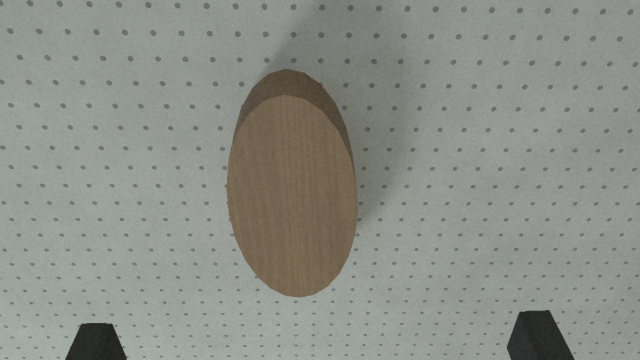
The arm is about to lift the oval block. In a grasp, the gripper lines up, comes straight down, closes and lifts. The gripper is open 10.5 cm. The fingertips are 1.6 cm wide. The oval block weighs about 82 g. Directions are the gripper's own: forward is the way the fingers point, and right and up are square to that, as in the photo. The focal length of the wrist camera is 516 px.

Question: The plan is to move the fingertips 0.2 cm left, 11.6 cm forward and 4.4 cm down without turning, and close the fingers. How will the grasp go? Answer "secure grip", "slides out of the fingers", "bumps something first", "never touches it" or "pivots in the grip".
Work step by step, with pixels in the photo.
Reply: Open fingertips: (203, 192) and (413, 186)
Their height above the table: 0.6 cm
Way in: clear.
The fingers overlap it by 1.7 cm from their tips.
Width at the pads: 6.0 cm
Once gripped, the pads press on it head-on.
Weight: about 82 g
Center of mass: (293, 196), 0.1 cm horizontally from the middle of where it's gripped
The pads can hold that.
Answer: secure grip
